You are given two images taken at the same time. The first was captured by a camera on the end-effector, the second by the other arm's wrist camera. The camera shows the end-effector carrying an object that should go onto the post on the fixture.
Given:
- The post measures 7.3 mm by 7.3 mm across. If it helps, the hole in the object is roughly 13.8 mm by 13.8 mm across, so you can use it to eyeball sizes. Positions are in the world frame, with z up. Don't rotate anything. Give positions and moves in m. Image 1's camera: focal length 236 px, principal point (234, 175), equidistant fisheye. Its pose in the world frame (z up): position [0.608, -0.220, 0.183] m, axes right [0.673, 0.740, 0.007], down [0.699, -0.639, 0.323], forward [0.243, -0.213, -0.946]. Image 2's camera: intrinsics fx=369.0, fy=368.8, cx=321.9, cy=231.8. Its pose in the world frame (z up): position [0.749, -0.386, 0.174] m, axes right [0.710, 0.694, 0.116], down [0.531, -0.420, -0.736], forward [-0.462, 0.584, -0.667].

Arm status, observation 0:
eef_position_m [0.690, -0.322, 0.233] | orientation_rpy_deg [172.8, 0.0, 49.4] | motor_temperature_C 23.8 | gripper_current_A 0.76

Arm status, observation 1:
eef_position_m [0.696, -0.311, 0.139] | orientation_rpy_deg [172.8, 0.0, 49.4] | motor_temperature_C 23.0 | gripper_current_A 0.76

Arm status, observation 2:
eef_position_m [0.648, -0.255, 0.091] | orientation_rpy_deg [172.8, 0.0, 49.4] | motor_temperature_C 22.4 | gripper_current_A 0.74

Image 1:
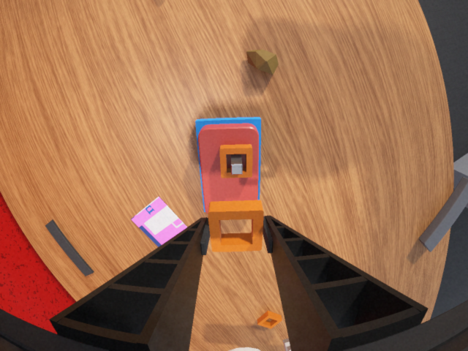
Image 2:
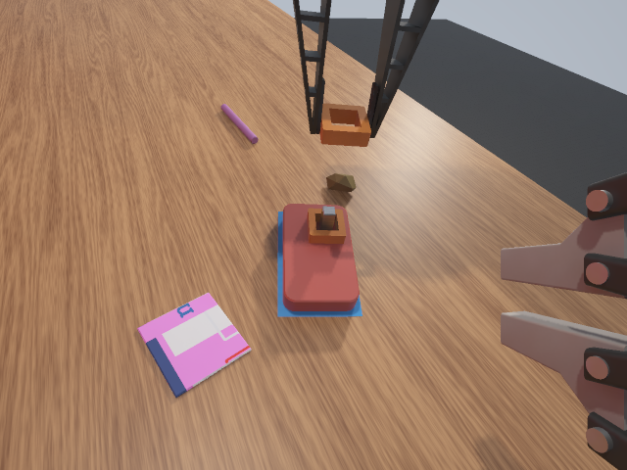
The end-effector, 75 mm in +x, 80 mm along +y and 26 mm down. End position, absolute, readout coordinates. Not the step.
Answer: [0.723, -0.175, 0.065]
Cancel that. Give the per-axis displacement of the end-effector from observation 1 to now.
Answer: [-0.048, 0.056, -0.048]
